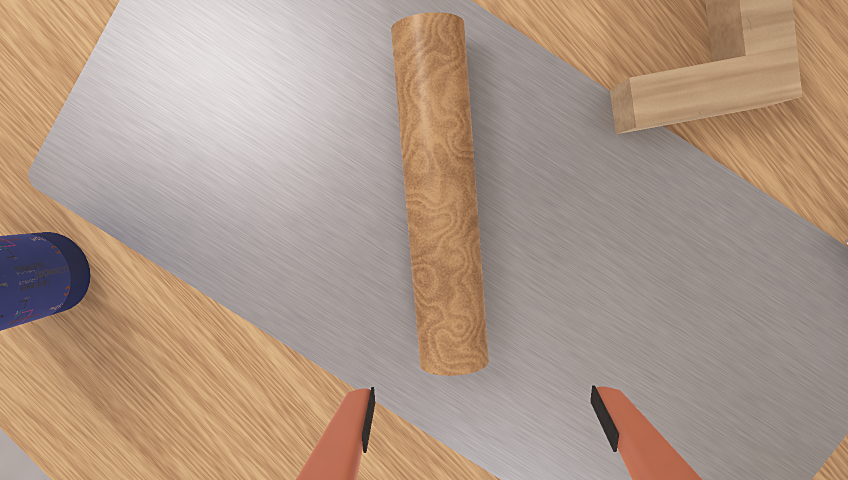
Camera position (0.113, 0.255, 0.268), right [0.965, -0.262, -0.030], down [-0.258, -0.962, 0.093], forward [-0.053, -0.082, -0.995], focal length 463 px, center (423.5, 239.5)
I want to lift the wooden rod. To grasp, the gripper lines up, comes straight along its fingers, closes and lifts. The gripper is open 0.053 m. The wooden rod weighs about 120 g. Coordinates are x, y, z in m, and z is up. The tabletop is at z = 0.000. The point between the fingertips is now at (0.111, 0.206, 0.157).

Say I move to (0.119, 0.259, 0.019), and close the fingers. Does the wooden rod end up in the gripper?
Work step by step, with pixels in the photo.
Open fingertips: (396, 187) and (495, 185)
Their height above the table: 0.019 m
Way in: clear.
The fingers overlap it by 0.021 m from their tips.
Width at the pads: 0.037 m
Once gripped, the pads press on it head-on.
Weight: about 120 g
Center of mass: (441, 200)
The pads can hold that.
Answer: Yes.
